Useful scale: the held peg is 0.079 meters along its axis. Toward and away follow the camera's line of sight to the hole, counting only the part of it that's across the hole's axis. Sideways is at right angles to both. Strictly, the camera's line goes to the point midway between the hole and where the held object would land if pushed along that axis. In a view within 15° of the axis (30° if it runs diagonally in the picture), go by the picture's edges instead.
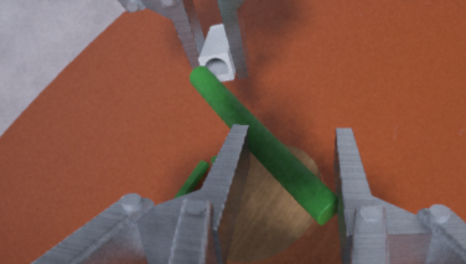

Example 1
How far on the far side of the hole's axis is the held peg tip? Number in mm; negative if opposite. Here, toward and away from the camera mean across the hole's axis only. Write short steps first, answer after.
Leading end at (199, 75), hole at (216, 68)
Gap along the axis ≈ 13.7 mm
Pushed straight in, it lands at (205, 59)
Its miss has a component of 5.2 px nearer to the camera
Scale that way ≈ 2.1 px/mm
Offset = 5.2 / 2.1 = 2.5 mm
=> -2.5
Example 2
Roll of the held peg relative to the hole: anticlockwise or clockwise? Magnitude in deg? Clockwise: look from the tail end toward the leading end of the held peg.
6 deg anticlockwise
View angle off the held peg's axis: 39 deg
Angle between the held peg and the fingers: 41 deg
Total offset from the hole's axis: 6.2 mm
